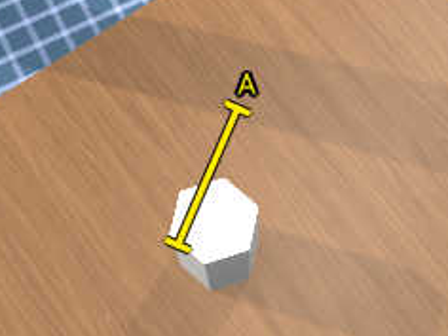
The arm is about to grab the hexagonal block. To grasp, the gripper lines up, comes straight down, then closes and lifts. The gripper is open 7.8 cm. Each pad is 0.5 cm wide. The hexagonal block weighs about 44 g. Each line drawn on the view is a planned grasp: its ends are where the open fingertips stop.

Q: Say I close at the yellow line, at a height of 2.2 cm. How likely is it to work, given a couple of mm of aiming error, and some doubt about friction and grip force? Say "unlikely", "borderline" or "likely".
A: unlikely
